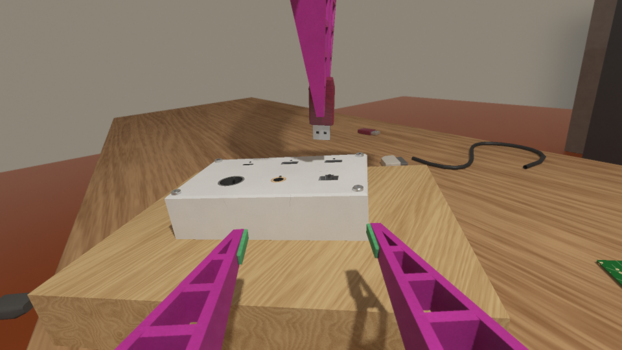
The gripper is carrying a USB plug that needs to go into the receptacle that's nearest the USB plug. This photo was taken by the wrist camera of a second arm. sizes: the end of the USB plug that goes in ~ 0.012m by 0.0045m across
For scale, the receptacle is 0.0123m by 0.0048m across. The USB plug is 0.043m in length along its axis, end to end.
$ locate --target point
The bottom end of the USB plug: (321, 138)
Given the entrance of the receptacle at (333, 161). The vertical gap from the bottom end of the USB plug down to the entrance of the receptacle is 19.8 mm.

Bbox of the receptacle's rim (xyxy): [325, 159, 341, 162]
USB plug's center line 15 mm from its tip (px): (321, 119)
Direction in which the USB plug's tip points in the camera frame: [0.02, 0.82, 0.57]
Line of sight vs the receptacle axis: 71°
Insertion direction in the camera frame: [0.09, 0.93, 0.35]
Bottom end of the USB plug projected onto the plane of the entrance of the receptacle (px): (323, 164)
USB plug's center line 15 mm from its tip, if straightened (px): (319, 117)
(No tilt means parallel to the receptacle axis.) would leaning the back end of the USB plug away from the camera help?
yes
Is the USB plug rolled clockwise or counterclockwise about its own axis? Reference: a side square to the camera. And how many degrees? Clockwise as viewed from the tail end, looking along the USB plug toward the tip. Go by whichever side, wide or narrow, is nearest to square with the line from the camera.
Hard to tell from this view: probably between 26° clockwise and 3° counterclockwise. A closer look or another angle would help.
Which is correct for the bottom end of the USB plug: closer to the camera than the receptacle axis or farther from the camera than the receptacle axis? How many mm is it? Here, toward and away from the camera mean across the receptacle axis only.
Can't tell exactly from this view: somewhere between 11.0 mm closer and 0.0 mm. I'd look again from closer, or from another side.
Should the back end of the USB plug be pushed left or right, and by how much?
Left, 5°
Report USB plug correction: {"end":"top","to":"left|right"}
{"end":"top","to":"left"}
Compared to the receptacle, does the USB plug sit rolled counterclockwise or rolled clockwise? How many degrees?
Unclear from this view: probably between 20° clockwise and 9° counterclockwise. A closer look or another angle would help.
